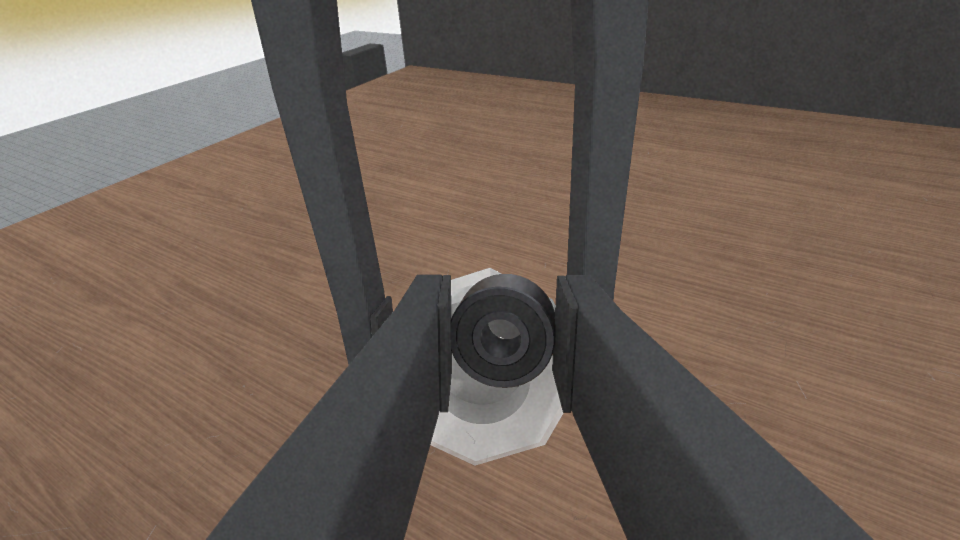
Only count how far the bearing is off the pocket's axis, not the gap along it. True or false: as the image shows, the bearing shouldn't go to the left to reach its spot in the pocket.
False

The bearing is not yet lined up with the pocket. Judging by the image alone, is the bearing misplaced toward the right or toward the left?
Toward the right

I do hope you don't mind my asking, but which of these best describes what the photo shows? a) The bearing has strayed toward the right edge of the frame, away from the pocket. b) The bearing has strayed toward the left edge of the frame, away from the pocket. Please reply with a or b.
a

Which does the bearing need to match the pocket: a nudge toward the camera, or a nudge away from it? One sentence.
It needs a nudge away from the camera.

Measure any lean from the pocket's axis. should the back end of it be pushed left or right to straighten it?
right

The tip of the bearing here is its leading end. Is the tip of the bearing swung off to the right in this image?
Yes.
